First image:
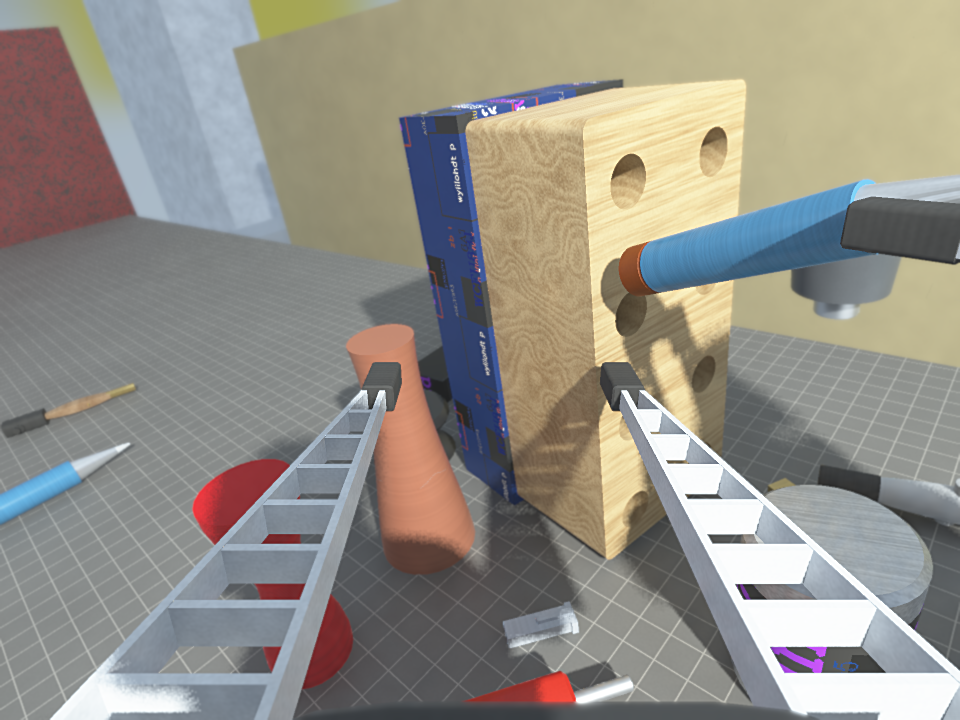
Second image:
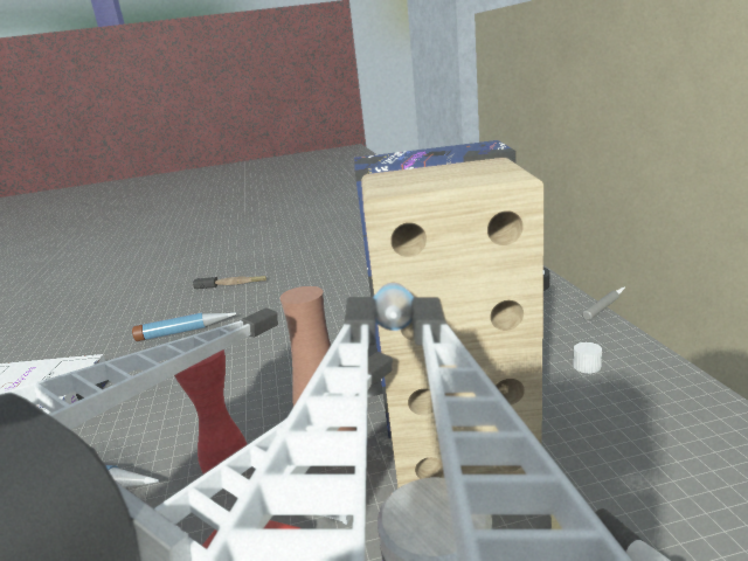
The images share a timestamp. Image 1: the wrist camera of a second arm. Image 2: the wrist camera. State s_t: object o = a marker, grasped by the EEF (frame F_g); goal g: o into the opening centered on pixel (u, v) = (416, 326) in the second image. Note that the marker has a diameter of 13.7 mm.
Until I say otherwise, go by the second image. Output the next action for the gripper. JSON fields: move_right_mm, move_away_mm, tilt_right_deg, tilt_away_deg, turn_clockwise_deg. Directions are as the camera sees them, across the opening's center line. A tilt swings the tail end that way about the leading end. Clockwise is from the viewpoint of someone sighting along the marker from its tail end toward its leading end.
{"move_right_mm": 7.3, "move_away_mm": 19.0, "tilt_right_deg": 0, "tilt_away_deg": 21, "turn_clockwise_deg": 0}
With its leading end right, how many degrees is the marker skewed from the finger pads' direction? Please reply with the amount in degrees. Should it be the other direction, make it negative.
2
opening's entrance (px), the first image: (631, 313)
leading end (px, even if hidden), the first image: (635, 271)
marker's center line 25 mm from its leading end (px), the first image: (712, 253)
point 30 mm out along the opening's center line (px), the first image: (721, 340)
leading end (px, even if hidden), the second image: (393, 299)
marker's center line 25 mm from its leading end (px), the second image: (393, 302)
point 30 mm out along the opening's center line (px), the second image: (425, 360)
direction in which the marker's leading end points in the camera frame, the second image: [0.04, -0.04, 1.00]
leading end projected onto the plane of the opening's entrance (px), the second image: (391, 290)
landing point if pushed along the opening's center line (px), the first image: (609, 265)
